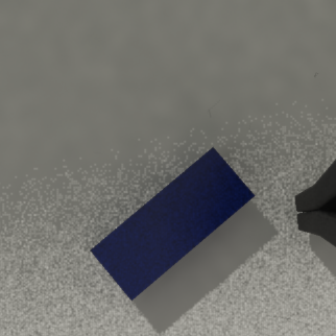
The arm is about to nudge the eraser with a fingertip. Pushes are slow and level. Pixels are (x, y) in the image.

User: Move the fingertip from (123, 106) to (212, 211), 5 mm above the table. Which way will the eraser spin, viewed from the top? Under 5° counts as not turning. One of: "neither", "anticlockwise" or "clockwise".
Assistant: clockwise
